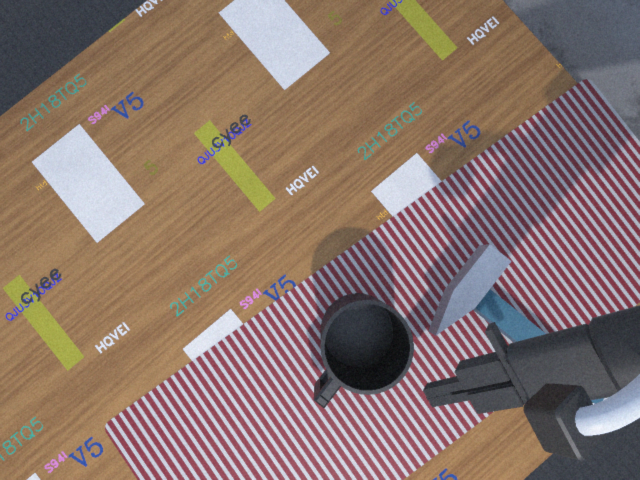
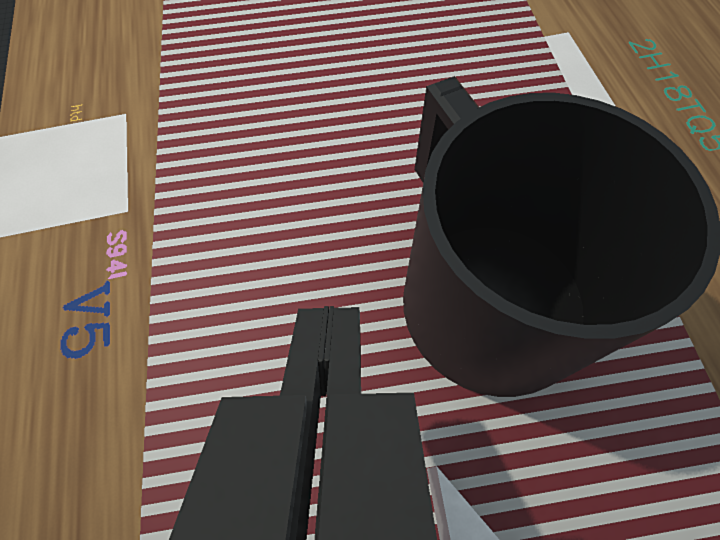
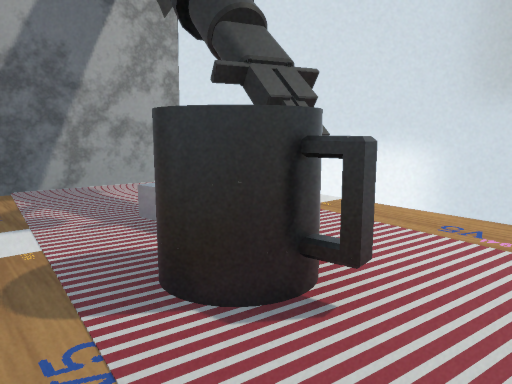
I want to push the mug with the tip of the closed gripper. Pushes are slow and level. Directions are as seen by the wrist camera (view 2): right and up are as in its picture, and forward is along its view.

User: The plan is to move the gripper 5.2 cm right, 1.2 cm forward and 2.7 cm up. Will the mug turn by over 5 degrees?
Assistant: No.
